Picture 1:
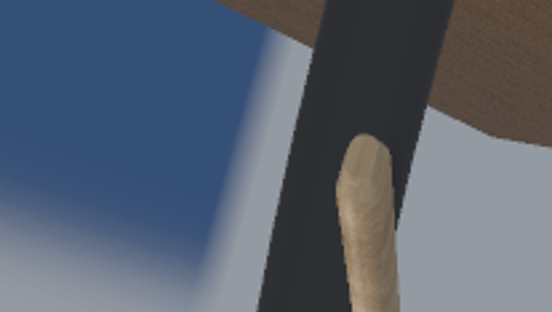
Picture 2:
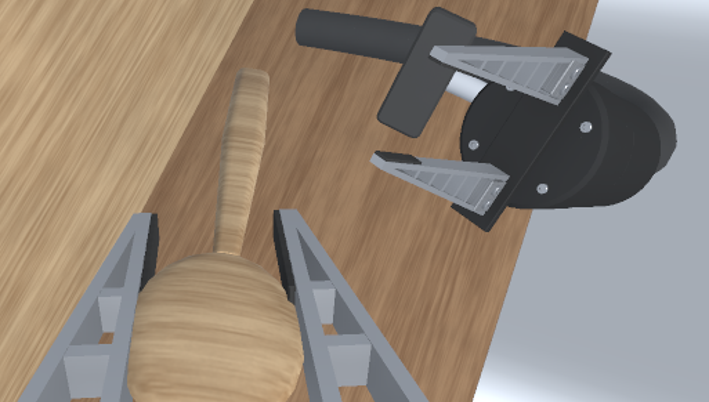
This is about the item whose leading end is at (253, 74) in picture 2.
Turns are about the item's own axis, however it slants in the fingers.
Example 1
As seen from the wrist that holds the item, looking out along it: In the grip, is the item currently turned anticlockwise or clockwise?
clockwise

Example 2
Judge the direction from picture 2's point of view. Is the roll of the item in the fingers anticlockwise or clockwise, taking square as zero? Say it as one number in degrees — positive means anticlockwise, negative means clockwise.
-8

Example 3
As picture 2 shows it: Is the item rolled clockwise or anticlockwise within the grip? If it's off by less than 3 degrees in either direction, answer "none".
clockwise

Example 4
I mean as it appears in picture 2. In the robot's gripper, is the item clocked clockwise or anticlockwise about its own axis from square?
clockwise
